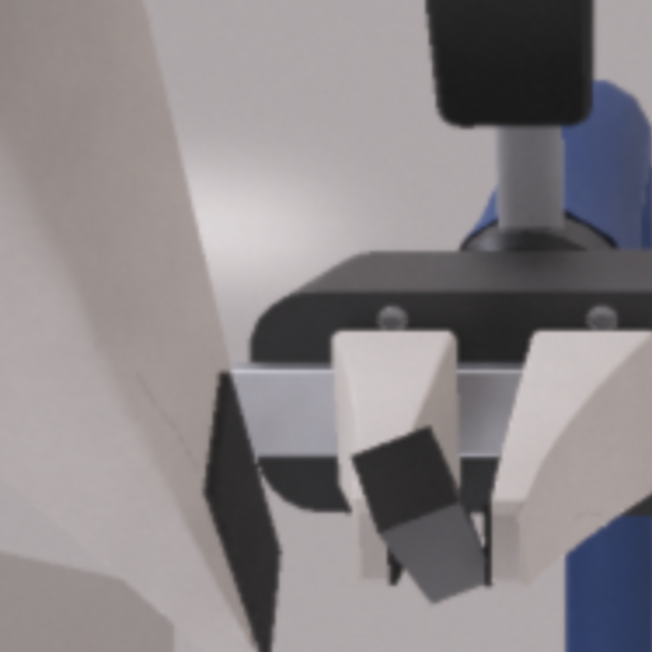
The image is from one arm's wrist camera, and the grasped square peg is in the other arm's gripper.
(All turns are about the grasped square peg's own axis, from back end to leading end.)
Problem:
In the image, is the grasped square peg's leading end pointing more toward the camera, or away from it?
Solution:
Toward
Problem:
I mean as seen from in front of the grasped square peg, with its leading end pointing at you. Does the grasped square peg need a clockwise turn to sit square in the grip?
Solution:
Yes
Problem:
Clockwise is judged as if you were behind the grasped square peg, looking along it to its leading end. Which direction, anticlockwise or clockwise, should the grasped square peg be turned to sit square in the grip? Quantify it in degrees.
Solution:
22.0° anticlockwise
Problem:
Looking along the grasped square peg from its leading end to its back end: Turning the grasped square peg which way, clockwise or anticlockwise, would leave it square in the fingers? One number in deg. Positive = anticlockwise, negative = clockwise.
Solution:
-22.0
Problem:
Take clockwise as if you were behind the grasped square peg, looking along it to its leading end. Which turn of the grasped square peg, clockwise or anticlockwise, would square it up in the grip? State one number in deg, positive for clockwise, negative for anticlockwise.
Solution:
-22.0
